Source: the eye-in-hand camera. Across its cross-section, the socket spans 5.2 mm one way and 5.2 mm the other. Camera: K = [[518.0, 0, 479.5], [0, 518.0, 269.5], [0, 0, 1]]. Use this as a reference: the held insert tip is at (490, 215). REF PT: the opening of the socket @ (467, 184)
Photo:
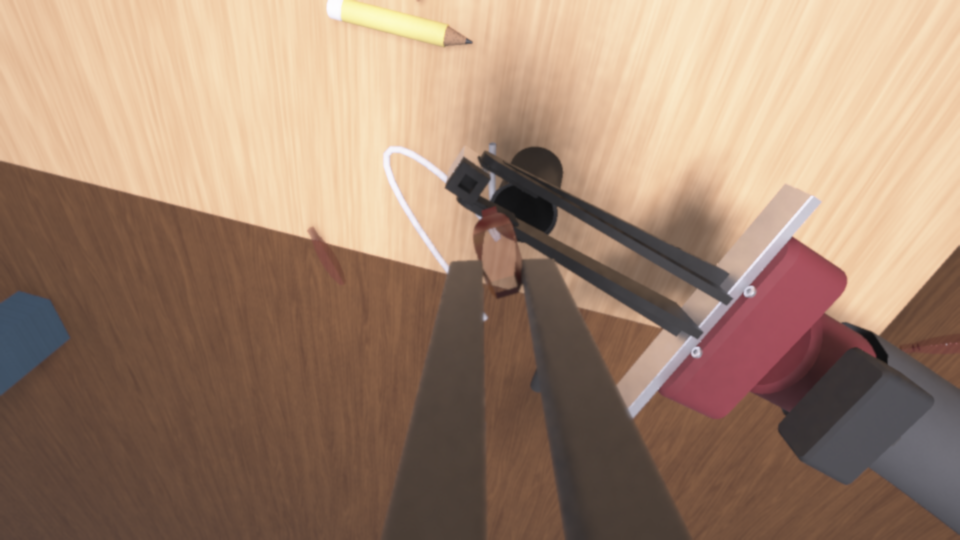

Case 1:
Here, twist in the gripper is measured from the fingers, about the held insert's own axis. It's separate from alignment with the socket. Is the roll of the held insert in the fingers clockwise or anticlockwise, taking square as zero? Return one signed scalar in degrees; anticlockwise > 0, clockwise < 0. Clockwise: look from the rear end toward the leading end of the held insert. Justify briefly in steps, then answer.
Across its leading end, its midline runs from (483, 217) to (497, 213)
Square in the fingers, that would run from (483, 215) to (498, 215)
So it's rolled about 16° anticlockwise
So: 16

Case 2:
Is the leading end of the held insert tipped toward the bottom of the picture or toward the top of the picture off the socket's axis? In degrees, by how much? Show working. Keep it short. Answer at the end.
Leading end at (490, 215)
50 mm back along its center line: (501, 270)
If it were straight, that would be at (496, 277)
The difference has a component of 6.6 px toward the top of the picture
At about 4.11 px/mm, that's 6.6 / 4.11 = 1.6 mm
Its rear end leans asin(1.6 / 50) = 2° that way, so its leading end points toward the bottom of the picture
So: 2° down

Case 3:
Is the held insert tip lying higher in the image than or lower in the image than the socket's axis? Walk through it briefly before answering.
Leading end at (490, 215), socket at (467, 184)
Gap along the axis ≈ 16.4 mm
Pushed straight in, it lands at (489, 201)
Its miss has a component of 17.8 px toward the bottom of the picture
Scale that way ≈ 2.88 px/mm
Offset = 17.8 / 2.88 = 6.2 mm
So: lower

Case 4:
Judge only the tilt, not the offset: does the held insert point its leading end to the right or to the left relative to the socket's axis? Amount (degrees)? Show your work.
Leading end at (490, 215)
50 mm back along its center line: (501, 270)
If it were straight, that would be at (496, 277)
The difference has a component of 4.8 px to the right
At about 4.46 px/mm, that's 4.8 / 4.46 = 1.1 mm
Its rear end leans asin(1.1 / 50) = 1° that way, so its leading end points to the left
So: 1° left
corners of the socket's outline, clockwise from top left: (465, 173), (478, 182), (469, 194), (457, 186)
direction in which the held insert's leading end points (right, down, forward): [-0.03, -0.35, 0.94]
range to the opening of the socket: 17.8 cm
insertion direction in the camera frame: [-0.01, -0.38, 0.93]
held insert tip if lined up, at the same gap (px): (467, 196)
